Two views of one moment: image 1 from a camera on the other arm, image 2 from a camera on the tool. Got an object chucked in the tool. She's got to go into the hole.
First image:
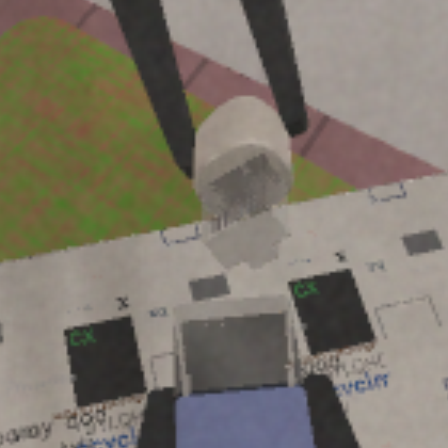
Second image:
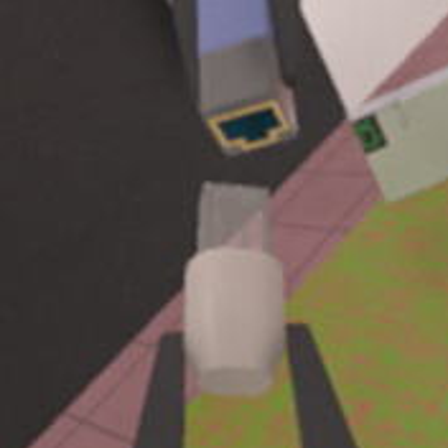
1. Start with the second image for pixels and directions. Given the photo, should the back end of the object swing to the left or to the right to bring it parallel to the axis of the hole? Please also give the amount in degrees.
2 degrees right

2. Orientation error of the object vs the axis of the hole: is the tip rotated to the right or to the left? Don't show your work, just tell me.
Right

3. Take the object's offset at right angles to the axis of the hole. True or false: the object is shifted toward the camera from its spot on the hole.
True

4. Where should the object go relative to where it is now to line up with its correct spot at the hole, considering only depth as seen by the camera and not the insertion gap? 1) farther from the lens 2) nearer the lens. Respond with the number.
1

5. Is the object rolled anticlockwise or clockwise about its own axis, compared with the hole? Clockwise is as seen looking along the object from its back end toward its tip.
Clockwise

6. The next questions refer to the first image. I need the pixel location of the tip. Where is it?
x=246, y=239

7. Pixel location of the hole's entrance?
x=235, y=343

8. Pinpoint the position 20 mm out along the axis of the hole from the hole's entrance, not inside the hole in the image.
x=227, y=253

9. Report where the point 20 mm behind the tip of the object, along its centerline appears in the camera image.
x=242, y=166

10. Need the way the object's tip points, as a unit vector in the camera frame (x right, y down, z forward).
[-0.01, 0.43, -0.90]

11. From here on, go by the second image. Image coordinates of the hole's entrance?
x=249, y=124

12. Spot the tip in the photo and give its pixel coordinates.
x=233, y=196

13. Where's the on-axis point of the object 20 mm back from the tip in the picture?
x=234, y=296

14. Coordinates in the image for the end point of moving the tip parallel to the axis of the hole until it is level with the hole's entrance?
x=229, y=118

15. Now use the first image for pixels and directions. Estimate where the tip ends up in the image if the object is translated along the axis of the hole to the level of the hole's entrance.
x=255, y=322
